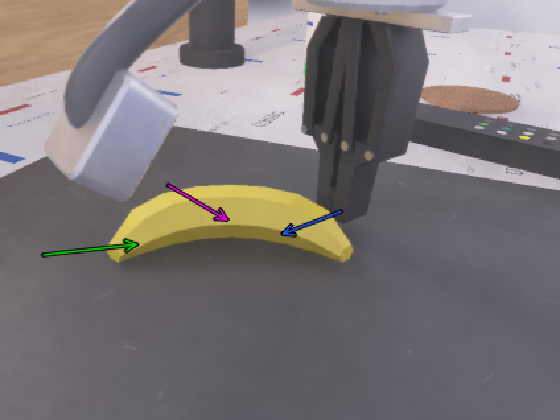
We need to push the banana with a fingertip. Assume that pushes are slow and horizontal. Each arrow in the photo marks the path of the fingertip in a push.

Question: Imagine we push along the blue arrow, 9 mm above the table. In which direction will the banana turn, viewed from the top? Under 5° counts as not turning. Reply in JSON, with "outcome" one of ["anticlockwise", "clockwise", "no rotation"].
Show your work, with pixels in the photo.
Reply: The push goes from (341, 211) to (283, 233).
In the photo, it goes mostly left.
The center of mass is at (231, 218).
The push's line passes below the center of mass.
Pushing left, below the center of mass, turns it clockwise.
Answer: {"outcome": "clockwise"}
